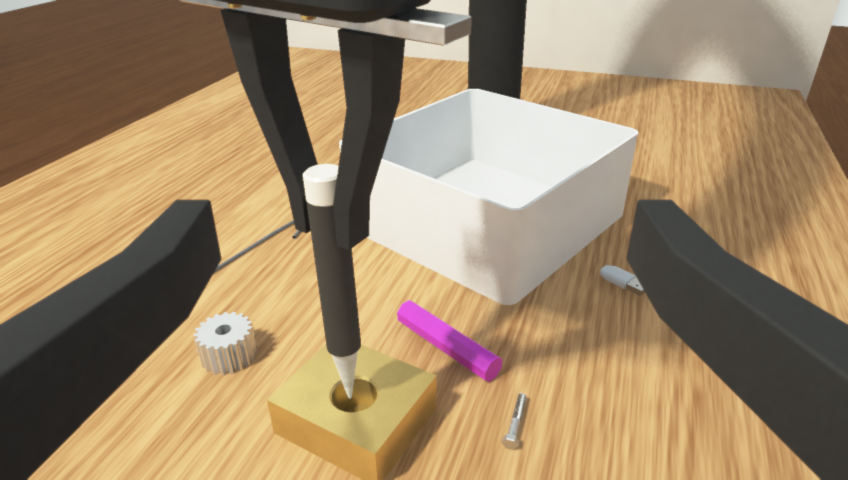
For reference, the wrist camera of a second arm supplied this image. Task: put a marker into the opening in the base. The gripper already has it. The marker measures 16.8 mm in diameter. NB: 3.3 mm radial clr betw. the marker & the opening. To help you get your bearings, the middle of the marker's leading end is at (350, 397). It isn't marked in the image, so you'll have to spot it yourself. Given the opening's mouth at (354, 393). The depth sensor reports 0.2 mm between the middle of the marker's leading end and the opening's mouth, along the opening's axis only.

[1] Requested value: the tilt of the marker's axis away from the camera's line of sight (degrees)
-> 46 degrees
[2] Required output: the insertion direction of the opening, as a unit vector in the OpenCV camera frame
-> [0.01, 0.85, 0.53]
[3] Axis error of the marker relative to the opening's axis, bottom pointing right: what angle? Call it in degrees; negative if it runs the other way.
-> 0
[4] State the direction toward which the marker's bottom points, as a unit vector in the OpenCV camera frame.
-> [0.02, 0.86, 0.50]
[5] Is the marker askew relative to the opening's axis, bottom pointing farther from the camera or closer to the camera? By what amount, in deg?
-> closer, 2 degrees
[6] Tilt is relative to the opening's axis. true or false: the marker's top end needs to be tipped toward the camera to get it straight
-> true
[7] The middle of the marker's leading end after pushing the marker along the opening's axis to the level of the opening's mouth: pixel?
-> (350, 397)
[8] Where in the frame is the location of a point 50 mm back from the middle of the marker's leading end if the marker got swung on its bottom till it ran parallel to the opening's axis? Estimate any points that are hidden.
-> (341, 322)
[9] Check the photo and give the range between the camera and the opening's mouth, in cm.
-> 32.6 cm
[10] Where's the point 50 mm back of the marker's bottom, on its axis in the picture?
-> (340, 319)
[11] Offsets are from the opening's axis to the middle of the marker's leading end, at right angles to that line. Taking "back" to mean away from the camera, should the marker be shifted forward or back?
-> back
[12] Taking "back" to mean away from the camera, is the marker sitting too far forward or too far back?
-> too far forward
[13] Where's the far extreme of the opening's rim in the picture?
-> (352, 377)
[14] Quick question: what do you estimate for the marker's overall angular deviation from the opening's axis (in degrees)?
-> 2 degrees
